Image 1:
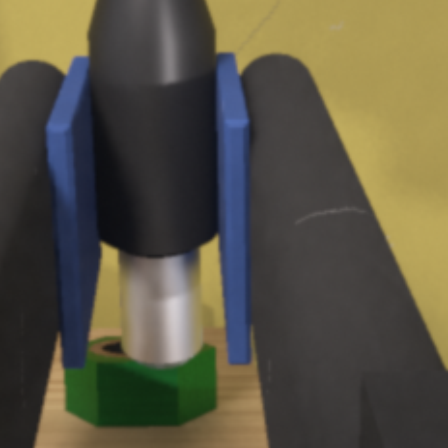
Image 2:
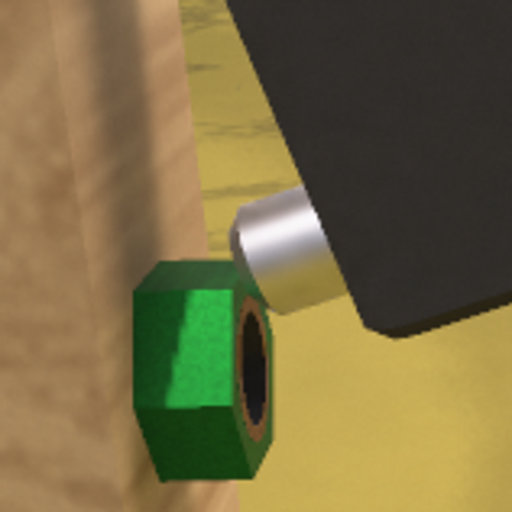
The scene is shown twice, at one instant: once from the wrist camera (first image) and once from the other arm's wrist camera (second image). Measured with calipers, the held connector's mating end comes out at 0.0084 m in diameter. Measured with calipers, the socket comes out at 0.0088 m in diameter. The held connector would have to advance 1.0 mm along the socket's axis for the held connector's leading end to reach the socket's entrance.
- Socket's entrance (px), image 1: (140, 347)
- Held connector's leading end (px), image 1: (162, 354)
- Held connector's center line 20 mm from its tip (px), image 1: (156, 174)
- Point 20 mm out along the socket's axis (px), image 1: (137, 169)
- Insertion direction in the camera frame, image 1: [0.01, 1.00, -0.03]
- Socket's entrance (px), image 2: (253, 368)
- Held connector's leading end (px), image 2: (246, 266)
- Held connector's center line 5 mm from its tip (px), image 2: (311, 244)
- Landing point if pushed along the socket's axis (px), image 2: (233, 266)
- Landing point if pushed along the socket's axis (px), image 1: (162, 363)
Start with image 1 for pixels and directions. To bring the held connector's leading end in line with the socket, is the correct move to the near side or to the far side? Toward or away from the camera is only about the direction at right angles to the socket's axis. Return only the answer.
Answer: Far side
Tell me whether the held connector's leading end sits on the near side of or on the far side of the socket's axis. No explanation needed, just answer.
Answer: Near side
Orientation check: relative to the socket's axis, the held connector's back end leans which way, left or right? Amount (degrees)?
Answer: 1° left
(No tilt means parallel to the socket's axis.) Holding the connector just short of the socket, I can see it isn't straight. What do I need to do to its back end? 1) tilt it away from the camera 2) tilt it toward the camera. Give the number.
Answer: 1
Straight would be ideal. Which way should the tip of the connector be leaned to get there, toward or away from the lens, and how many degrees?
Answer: Toward the lens, 17°
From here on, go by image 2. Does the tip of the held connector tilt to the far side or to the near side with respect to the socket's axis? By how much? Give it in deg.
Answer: 4° to the far side
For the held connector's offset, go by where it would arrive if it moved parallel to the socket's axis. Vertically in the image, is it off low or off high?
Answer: High
